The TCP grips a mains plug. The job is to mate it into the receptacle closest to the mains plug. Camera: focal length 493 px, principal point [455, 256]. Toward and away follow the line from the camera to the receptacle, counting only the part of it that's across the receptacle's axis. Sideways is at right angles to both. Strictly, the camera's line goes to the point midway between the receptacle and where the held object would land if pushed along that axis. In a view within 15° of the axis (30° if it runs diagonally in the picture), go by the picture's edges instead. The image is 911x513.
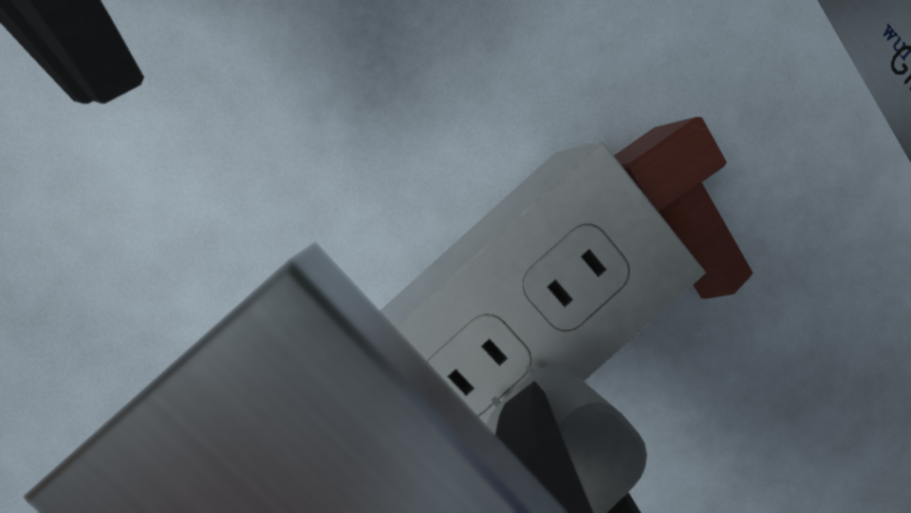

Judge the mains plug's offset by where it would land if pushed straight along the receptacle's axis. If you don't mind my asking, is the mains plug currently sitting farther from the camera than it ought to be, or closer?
farther
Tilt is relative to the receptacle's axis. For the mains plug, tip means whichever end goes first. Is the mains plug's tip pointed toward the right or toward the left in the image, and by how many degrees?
Toward the left, 4°
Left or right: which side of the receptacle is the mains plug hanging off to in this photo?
right
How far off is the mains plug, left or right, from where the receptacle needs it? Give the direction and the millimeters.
7.0 mm right
